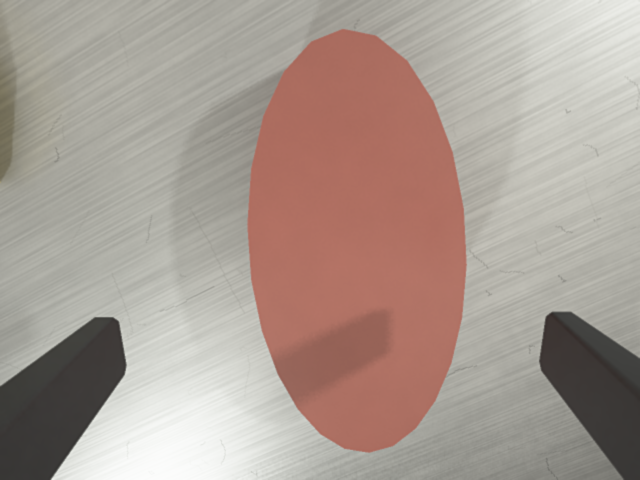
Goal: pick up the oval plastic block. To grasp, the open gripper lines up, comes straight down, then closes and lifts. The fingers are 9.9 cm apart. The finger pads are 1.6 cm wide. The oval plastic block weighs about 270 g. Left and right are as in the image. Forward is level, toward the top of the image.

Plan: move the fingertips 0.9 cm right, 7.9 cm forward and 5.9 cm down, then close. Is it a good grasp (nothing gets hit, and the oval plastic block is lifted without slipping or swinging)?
No

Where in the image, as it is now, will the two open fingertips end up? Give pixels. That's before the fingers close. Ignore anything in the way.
(201, 16) and (524, 8)

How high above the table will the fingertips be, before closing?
1.8 cm
